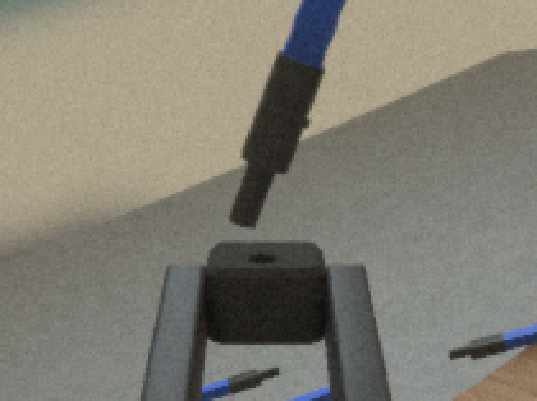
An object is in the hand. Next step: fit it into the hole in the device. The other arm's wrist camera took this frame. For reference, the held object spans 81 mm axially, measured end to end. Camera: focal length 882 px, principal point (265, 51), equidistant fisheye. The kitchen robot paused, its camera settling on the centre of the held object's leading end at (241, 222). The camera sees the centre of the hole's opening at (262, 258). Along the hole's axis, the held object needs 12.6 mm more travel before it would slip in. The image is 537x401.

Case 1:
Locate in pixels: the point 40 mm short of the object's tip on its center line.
(317, 14)
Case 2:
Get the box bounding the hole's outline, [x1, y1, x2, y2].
[249, 254, 276, 263]
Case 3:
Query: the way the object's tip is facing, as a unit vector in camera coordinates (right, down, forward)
[-0.34, 0.94, 0.08]
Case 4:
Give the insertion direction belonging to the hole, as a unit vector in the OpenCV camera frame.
[0.00, 1.00, 0.07]
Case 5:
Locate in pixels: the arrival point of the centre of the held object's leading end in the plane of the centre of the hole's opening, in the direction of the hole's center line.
(242, 287)
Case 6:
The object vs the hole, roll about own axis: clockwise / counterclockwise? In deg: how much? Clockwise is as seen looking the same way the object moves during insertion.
Can't tell exactly from this view: somewhere between 11° clockwise and 26° counterclockwise. A closer look or another angle would help.
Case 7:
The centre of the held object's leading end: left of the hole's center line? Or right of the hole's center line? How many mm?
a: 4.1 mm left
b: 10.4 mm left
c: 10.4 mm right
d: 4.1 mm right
a
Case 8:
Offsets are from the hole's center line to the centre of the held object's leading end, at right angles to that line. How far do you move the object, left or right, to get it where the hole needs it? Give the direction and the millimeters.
4.1 mm right
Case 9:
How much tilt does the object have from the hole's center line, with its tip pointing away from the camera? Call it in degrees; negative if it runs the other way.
1
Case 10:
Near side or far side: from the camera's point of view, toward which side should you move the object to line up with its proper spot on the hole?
Far side
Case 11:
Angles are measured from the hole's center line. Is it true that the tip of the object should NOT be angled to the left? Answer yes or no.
yes
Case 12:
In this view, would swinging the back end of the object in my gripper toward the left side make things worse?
No
